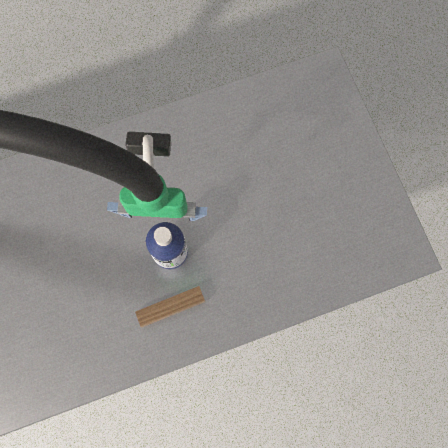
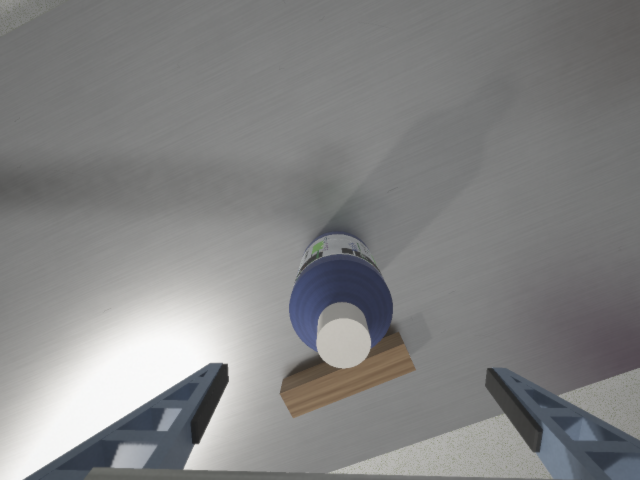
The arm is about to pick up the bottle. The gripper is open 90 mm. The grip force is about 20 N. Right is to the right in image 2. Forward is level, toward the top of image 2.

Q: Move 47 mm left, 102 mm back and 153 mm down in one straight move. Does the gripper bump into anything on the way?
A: No

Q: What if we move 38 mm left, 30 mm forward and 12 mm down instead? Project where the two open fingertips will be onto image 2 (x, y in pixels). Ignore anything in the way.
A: (133, 278) and (373, 281)

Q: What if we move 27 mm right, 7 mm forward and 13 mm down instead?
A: (307, 337) and (544, 341)
